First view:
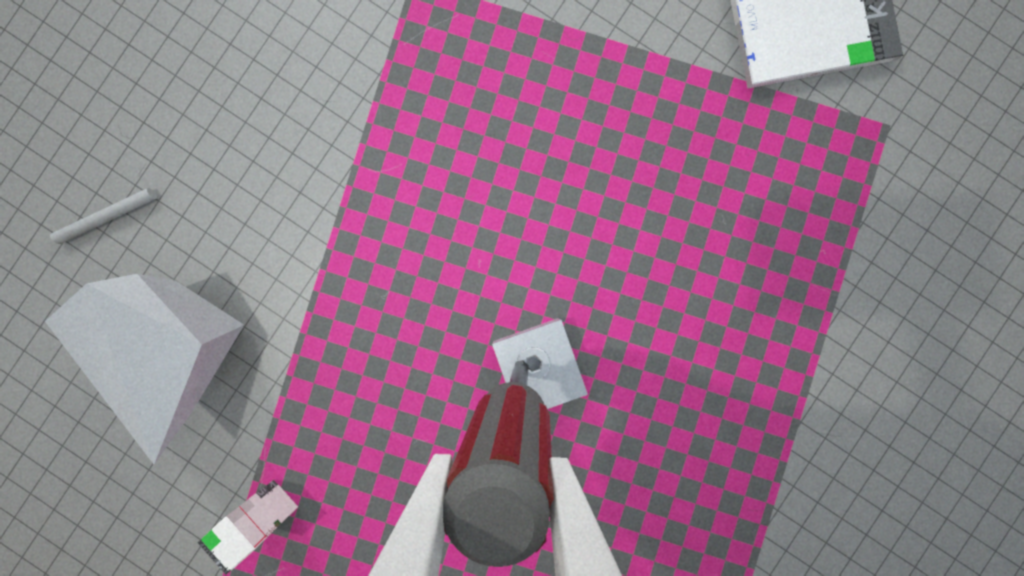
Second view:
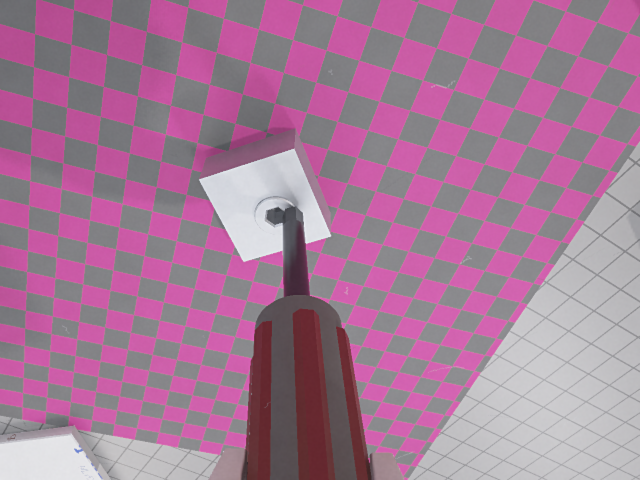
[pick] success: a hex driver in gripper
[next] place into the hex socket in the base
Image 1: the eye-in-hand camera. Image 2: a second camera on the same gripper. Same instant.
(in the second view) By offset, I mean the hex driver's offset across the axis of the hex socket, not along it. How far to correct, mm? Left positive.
5.3 mm
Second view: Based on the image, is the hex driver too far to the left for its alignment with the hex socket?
No
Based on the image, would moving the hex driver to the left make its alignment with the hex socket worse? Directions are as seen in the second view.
No
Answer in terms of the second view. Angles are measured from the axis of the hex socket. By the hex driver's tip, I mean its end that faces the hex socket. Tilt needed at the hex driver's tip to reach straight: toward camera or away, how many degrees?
Toward, 6°
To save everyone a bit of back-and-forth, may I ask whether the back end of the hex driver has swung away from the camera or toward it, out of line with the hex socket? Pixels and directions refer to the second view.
Toward
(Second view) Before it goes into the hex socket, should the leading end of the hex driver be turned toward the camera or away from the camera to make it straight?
toward
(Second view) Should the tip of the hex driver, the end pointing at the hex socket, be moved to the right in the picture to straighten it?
Yes
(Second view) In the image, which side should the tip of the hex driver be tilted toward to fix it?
Right
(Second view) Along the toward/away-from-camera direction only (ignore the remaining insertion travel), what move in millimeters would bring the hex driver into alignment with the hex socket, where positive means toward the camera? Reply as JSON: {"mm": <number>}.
{"mm": -1.8}
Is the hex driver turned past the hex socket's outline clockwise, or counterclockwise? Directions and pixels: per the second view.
clockwise
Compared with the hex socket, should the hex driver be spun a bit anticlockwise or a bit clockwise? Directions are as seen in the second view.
anticlockwise
